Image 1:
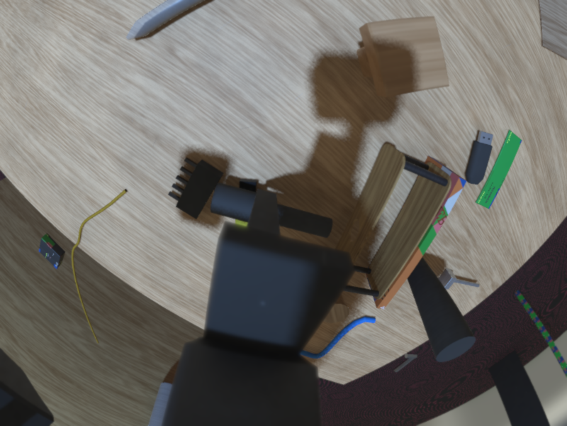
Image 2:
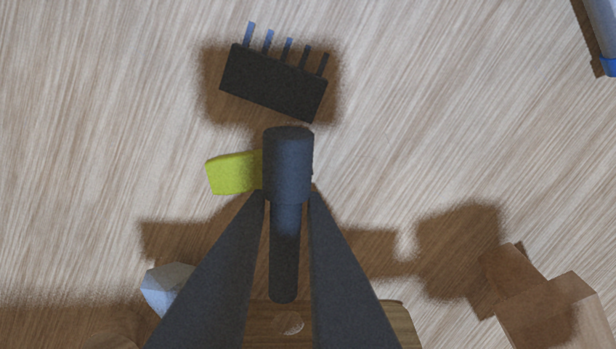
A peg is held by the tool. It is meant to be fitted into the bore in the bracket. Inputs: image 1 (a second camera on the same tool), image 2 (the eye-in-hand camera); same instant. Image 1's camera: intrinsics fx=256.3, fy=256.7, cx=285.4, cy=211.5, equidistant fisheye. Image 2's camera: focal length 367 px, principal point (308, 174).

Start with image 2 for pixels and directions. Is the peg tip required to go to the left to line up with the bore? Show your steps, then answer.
Tip at (282, 293), bore at (287, 322)
Gap along the axis ≈ 18.7 mm
Pushed straight in, it lands at (281, 323)
Its miss has a component of 6.0 px to the left
Scale that way ≈ 2.0 px/mm
Offset = 6.0 / 2.0 = 3.0 mm
Final answer: no

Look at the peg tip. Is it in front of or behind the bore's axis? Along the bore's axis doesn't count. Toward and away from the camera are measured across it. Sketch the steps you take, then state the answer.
Image 2: tip at (282, 293), bore at (287, 322)
Image 1: tip at (328, 228), bore at (354, 230)
Let g be the gap along the axis, d the offset away from image 2's camera, and s the offset to the right in image 2
s ≈ -3.0 mm
In image 2 it looks 12.6 mm out along the axis: 0.72 g + 0.7 d + 0.01 s = 12.6
In image 1 it looks 17.4 mm out along the axis: 0.92 g + 0.35 d - 0.18 s = 17.4
Solving: g = 18.8 mm, d = -1.3 mm
Final answer: in front

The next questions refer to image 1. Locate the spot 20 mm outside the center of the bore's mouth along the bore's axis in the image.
(328, 223)

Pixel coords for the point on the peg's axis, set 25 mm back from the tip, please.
(294, 218)

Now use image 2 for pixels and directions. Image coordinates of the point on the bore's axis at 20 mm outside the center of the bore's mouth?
(289, 290)

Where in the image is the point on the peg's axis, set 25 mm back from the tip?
(284, 249)

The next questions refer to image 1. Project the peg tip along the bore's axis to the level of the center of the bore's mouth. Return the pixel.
(352, 234)

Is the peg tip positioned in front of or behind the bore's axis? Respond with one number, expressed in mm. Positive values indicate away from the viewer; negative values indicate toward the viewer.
0.4

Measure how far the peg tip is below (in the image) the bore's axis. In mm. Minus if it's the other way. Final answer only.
3.1

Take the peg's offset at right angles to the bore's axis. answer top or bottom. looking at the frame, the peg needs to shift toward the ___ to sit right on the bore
top
